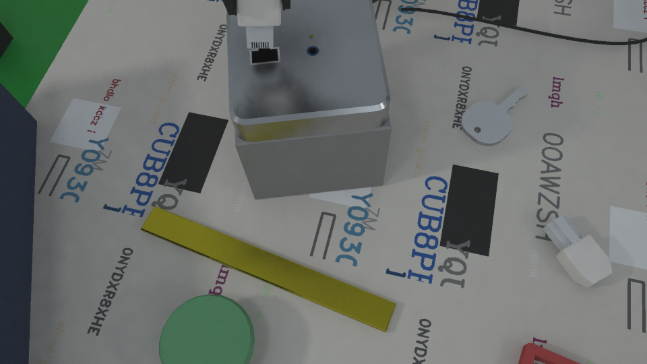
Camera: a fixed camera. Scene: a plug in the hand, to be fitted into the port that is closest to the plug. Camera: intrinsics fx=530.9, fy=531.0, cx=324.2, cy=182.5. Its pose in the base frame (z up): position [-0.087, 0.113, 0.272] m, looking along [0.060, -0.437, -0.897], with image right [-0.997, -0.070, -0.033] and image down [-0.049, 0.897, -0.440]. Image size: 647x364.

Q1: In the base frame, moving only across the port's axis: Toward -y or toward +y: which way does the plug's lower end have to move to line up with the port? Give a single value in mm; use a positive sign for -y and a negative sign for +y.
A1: -0.7
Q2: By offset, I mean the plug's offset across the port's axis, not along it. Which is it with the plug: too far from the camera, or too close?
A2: Too far from the camera, 1.0 mm.
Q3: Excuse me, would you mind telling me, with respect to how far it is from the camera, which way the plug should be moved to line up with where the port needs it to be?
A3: Nearer the camera
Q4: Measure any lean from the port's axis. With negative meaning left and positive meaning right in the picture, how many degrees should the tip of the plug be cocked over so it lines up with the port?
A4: 7°
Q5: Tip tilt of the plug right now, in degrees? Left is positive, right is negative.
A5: +7°
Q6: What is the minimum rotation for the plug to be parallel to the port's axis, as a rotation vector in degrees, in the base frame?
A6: [-5, 6, 0]
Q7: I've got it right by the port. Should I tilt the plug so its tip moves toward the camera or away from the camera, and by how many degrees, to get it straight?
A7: Tip away from the camera, 3°
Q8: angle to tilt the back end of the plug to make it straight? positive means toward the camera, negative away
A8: +3°
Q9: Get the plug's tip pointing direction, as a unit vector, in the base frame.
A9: [0.11, 0.08, -0.99]
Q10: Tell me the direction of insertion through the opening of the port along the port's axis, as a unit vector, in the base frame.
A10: [0.00, 0.00, -1.00]
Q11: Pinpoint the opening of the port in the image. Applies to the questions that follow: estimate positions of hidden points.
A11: [264, 56]
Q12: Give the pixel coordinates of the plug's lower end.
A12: [259, 43]
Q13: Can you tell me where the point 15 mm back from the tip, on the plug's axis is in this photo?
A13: [259, 17]
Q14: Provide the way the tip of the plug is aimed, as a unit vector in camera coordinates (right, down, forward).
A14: [-0.08, 0.51, 0.86]
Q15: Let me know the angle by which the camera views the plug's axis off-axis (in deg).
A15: 45
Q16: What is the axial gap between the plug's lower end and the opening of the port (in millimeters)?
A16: 7.8
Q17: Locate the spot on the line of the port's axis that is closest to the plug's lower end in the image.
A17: [262, 44]
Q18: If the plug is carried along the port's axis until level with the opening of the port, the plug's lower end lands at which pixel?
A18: [262, 54]
